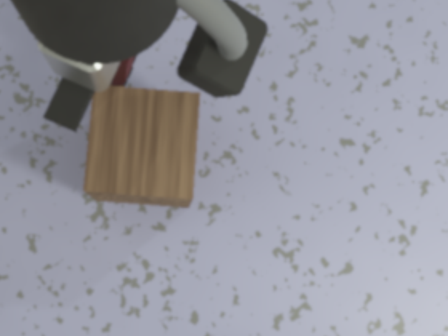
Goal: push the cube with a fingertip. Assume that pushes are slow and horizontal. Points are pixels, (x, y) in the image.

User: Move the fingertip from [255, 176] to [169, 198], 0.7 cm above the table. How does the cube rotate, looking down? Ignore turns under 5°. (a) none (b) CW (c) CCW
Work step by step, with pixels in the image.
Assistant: In the image, it goes mostly left.
The center of mass is at [144, 150]. Projected to the push's height, it's at [146, 157].
The push's line passes below the center of mass.
Pushing left, below the center of mass, turns it clockwise.
Answer: b
